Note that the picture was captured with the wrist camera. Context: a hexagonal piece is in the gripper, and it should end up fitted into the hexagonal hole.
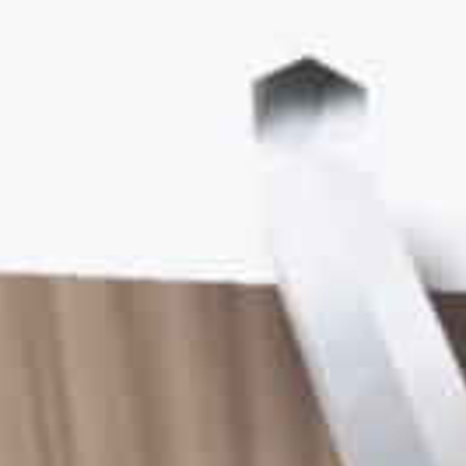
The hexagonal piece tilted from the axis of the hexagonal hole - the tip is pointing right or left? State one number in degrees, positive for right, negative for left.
-14

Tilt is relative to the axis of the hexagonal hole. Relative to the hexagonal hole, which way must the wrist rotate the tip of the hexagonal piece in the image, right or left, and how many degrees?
Right, 14 degrees

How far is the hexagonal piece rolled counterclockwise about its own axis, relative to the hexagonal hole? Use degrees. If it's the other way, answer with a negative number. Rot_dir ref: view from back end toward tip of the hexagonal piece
7

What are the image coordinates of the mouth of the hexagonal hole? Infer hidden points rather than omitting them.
[309, 113]

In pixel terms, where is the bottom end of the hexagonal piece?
[316, 206]

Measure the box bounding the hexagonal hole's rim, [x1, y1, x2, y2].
[250, 57, 367, 168]

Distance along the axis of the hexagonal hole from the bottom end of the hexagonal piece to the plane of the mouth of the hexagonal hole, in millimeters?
12.7 mm

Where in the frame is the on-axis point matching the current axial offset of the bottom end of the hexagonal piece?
[292, 207]

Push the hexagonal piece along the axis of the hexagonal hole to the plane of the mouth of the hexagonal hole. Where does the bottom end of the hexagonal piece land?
[332, 112]
